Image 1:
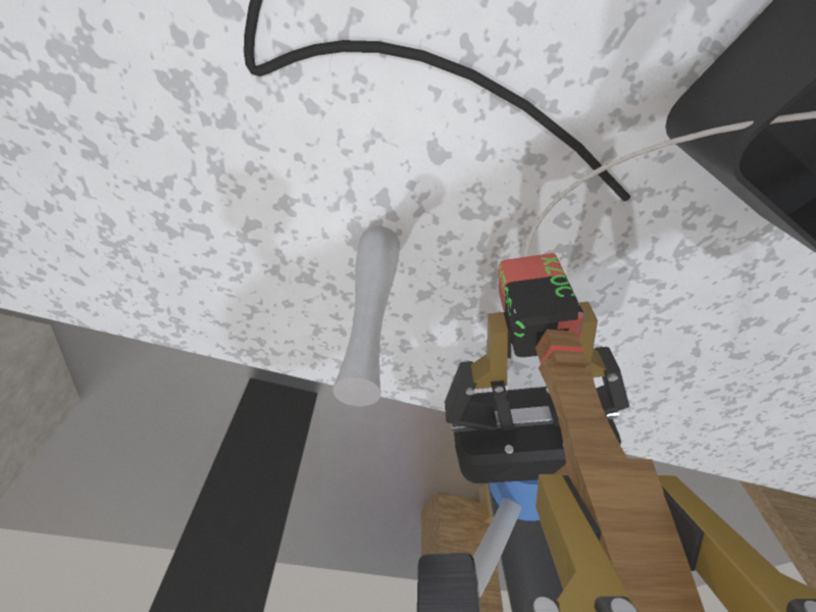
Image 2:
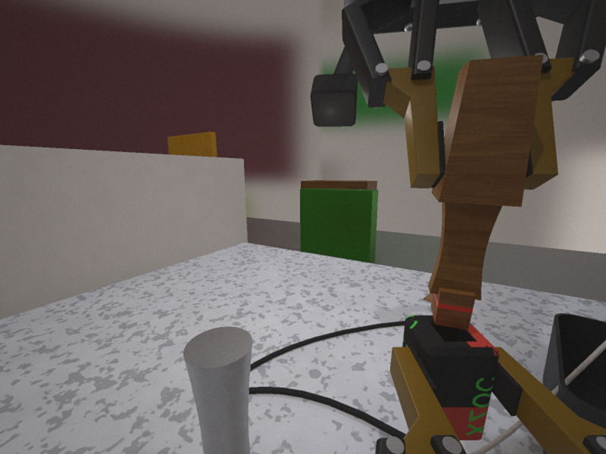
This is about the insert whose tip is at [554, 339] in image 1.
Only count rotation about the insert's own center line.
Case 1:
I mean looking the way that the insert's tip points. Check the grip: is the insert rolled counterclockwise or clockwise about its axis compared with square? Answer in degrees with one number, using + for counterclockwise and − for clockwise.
-7
